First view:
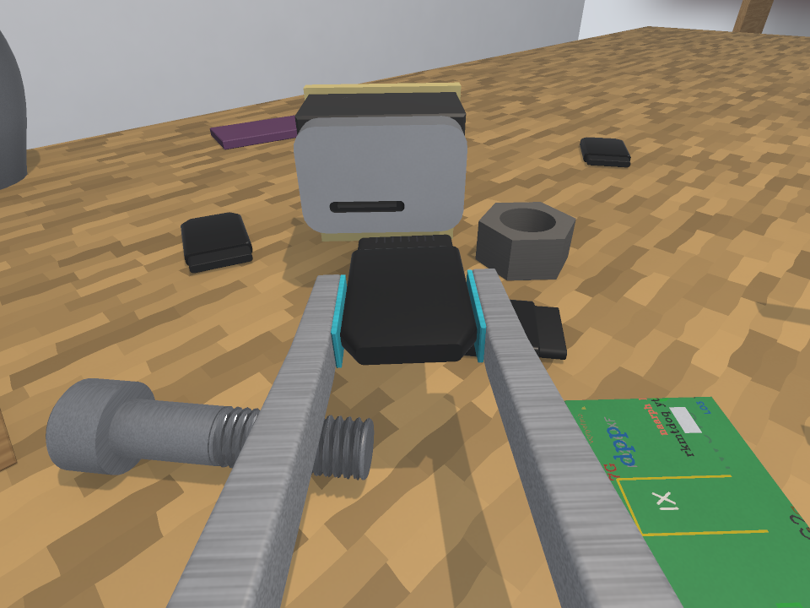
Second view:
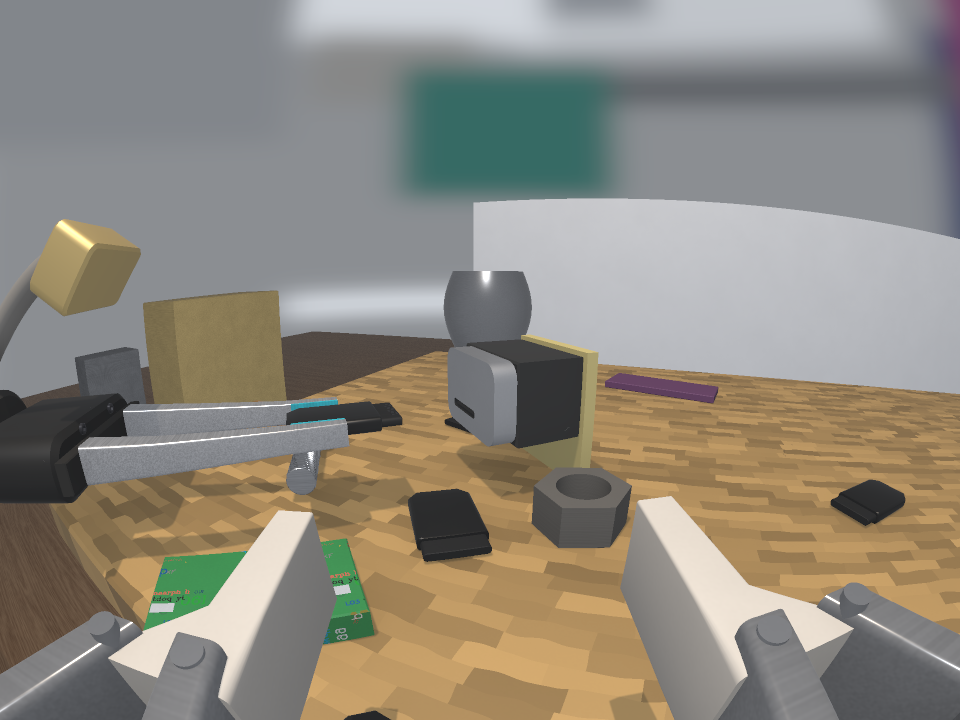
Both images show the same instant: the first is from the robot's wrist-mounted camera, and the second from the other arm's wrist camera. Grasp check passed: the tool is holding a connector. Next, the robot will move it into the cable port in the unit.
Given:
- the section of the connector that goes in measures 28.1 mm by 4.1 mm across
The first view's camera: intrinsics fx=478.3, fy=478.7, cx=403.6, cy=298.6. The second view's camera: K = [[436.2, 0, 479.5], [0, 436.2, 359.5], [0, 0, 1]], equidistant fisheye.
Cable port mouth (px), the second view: [463, 407]
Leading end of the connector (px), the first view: [405, 241]
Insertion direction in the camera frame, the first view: [-0.02, -0.57, 0.82]
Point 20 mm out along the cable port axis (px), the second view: [428, 412]
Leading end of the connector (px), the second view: [395, 412]

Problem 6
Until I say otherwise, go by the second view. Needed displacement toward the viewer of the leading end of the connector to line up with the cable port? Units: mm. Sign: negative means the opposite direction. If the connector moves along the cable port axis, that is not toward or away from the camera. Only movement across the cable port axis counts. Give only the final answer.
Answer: -14.9
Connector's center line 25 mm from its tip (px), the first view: [406, 287]
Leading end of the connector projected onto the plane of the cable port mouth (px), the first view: [402, 190]
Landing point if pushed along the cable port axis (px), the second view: [473, 403]
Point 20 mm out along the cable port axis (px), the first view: [364, 230]
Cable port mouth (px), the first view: [367, 206]
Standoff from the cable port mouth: 40.2 mm
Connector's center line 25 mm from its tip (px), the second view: [343, 418]
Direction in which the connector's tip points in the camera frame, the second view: [0.91, -0.08, 0.40]
